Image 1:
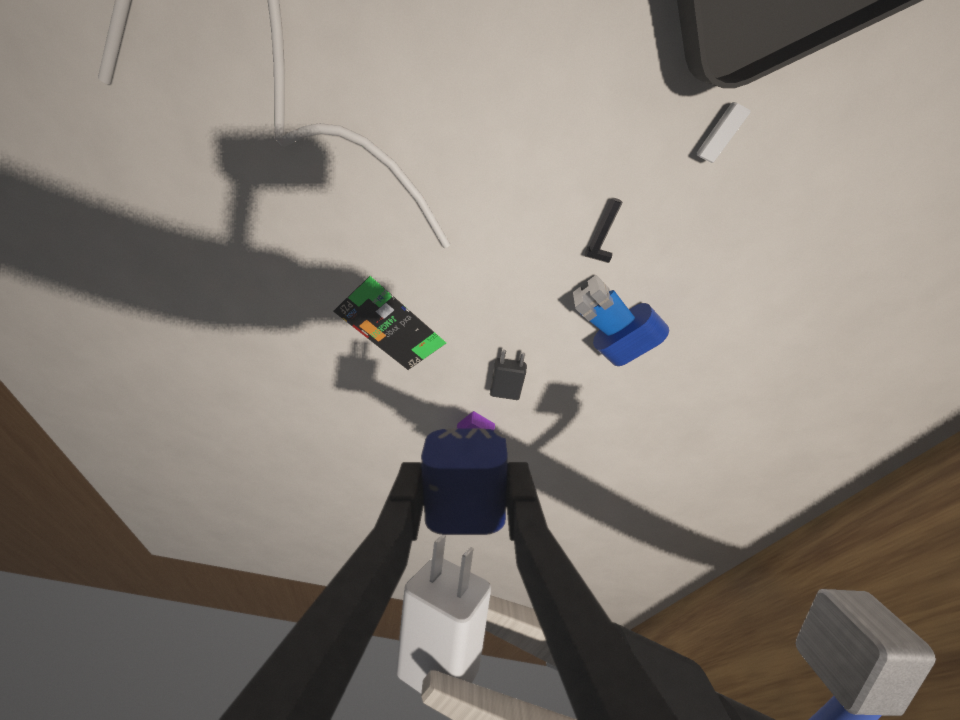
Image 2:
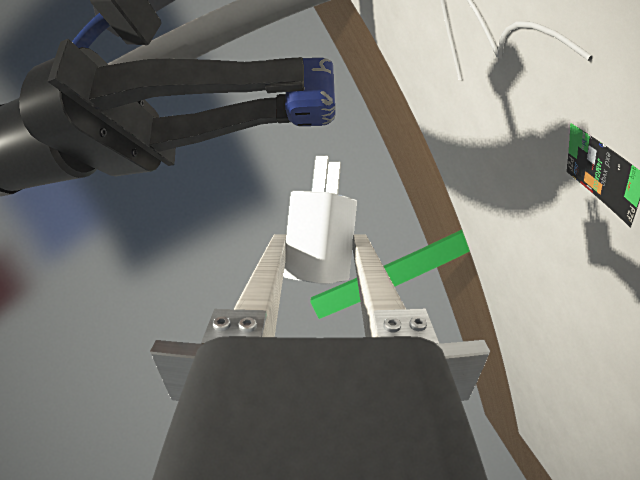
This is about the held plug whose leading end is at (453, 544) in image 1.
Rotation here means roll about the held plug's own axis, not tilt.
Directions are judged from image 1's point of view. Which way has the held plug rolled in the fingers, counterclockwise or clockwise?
Clockwise
